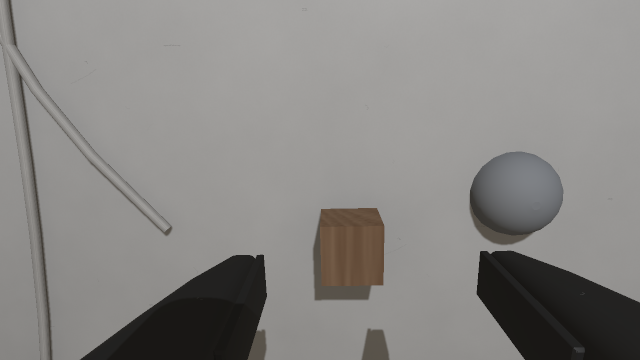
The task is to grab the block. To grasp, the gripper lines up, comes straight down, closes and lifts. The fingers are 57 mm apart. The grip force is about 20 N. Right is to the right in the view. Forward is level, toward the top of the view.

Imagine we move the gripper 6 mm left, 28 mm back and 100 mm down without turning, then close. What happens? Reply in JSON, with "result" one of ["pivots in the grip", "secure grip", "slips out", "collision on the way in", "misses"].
{"result": "secure grip"}
